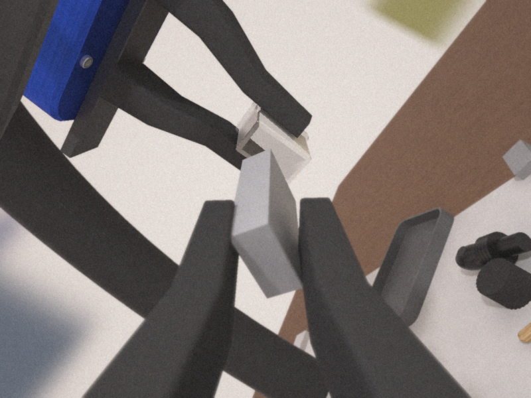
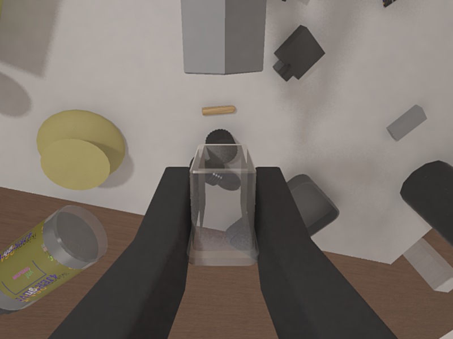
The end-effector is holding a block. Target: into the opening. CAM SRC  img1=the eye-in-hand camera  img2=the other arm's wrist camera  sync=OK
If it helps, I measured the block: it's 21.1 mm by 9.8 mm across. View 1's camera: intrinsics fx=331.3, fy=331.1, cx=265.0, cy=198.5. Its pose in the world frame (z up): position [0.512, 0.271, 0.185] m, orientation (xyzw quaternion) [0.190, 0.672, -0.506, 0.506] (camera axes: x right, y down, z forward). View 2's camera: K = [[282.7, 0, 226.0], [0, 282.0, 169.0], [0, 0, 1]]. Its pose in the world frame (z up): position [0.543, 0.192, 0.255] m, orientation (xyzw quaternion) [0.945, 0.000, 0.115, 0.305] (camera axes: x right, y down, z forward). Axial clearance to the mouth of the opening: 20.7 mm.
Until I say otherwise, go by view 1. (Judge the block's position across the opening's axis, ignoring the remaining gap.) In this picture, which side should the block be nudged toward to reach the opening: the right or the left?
It should be nudged toward the right.
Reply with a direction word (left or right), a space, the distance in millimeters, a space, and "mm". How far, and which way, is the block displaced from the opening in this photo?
left 2.0 mm
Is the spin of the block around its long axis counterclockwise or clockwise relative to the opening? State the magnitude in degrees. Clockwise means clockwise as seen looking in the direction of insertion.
Clockwise, 28.4 degrees
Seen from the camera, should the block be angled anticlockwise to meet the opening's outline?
Yes
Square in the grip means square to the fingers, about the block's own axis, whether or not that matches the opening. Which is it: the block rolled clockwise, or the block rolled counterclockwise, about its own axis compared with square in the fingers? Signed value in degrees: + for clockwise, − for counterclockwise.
-23.1
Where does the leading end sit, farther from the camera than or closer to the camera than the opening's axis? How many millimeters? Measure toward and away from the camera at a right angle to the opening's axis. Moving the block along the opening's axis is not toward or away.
Closer, 0.3 mm
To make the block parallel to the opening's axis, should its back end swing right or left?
Right
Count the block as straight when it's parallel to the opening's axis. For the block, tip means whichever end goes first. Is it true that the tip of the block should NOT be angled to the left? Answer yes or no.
no
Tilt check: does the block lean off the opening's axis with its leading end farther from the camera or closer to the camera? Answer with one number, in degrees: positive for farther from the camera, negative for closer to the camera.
1.7
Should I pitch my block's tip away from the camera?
No.
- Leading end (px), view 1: (270, 180)
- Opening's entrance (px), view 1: (274, 154)
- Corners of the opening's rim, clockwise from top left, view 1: (259, 126), (305, 159), (287, 180), (241, 149)
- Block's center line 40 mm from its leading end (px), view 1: (267, 263)
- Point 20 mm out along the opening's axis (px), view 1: (276, 180)
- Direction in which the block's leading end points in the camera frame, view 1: [0.03, -0.52, 0.86]
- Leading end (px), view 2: (227, 72)
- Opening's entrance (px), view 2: (222, 155)
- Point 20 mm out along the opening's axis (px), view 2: (222, 75)
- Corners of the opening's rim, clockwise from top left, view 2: (204, 145), (241, 145), (247, 168), (198, 168)
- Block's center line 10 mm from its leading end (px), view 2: (227, 25)
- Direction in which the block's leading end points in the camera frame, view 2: [-0.01, 0.93, 0.36]
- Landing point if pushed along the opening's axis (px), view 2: (227, 156)
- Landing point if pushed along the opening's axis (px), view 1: (268, 154)
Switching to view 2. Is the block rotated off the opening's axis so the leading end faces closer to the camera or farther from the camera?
Farther
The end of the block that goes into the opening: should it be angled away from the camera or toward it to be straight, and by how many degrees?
Toward the camera, 2.7°
